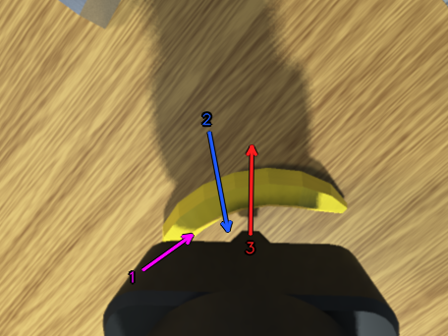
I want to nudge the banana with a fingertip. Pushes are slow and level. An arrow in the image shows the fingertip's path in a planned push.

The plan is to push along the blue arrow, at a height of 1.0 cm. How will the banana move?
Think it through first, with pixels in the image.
The push goes from [209, 132] to [227, 230].
In the image, it goes mostly down.
The center of mass is at [242, 201].
The push's line passes left of the center of mass.
Pushing down, left of the center of mass, turns it counterclockwise.
Answer: It slides, and turns counterclockwise by about 35° (seen from above).
